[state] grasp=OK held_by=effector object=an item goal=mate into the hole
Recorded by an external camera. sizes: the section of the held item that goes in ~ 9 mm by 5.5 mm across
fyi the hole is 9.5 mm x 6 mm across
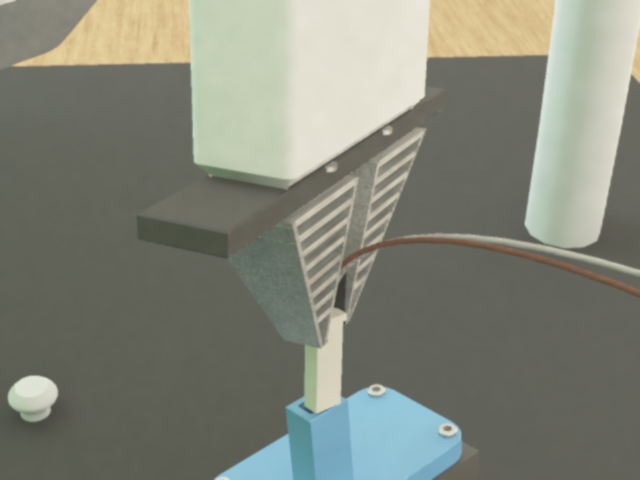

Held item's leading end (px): (322, 404)
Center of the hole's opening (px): (316, 402)
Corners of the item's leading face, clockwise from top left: (303, 406), (328, 395), (341, 403), (316, 414)
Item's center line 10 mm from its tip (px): (323, 373)
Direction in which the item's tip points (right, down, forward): [-0.02, 0.92, 0.38]
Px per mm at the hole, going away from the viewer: 2.1
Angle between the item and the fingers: 0.1°
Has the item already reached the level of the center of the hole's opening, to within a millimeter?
Yes
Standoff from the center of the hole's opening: 1 mm
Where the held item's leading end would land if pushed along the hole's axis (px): (322, 406)
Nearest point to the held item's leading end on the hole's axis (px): (316, 400)
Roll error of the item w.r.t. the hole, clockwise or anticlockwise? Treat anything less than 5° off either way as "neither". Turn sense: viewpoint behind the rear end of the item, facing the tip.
neither
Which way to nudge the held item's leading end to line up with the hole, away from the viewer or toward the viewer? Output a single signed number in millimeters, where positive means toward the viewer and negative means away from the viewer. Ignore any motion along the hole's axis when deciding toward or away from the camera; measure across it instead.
-2
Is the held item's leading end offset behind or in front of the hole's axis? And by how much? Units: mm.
2 mm in front
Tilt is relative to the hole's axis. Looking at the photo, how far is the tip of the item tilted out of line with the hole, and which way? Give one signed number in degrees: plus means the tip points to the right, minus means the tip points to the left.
-5.3°
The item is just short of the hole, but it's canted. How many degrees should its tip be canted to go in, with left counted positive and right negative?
-5.3°
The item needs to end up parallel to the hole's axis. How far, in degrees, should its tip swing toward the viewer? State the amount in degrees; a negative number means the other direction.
-4.2
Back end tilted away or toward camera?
away
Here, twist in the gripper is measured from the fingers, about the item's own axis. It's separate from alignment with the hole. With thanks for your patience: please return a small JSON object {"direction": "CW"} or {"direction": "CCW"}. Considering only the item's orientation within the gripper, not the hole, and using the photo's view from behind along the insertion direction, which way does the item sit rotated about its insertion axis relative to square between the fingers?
{"direction": "CW"}
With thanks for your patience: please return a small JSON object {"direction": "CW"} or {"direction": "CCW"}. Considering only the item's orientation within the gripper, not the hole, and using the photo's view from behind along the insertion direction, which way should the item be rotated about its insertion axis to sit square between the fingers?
{"direction": "CCW"}
